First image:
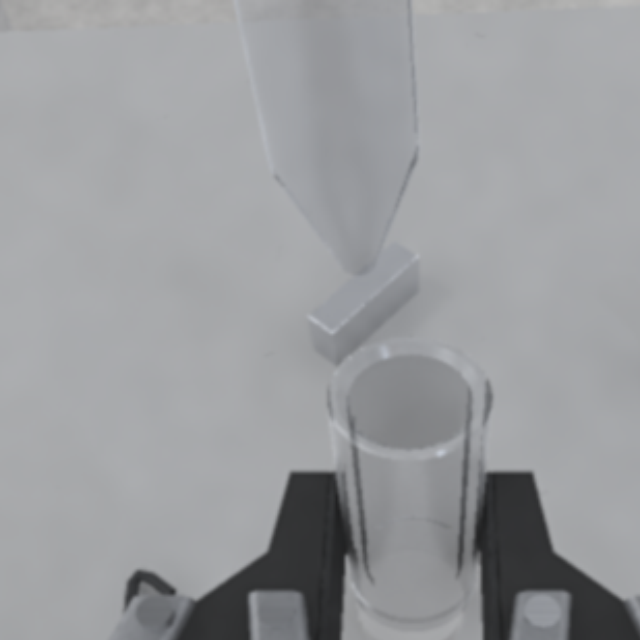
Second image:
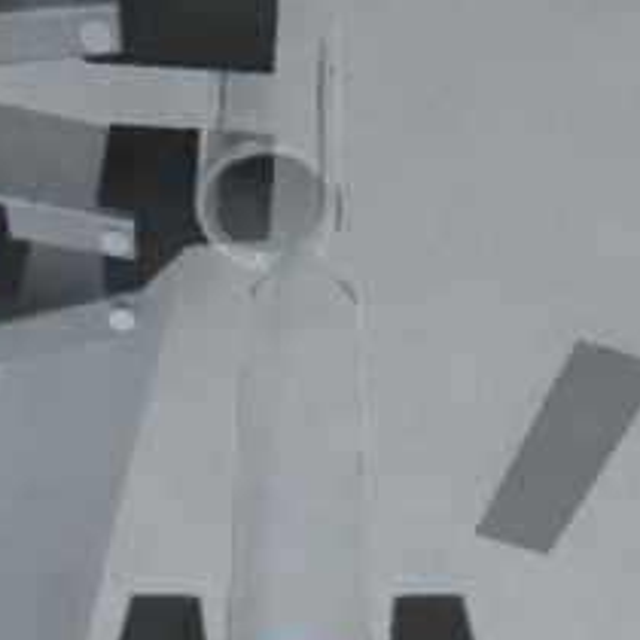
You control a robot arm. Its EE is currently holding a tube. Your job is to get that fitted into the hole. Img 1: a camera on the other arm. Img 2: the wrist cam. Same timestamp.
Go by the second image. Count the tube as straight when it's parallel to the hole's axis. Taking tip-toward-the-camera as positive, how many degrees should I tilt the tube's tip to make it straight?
2.6 degrees
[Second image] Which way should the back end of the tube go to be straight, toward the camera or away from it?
Away from the camera, by 2.6°.
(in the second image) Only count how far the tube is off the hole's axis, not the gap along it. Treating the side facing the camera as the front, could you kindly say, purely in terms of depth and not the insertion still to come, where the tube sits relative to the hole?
In front of it
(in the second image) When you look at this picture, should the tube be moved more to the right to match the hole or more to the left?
left
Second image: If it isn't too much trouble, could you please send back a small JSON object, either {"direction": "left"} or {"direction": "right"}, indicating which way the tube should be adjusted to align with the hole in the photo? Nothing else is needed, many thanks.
{"direction": "left"}
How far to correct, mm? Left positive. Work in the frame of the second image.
4.7 mm
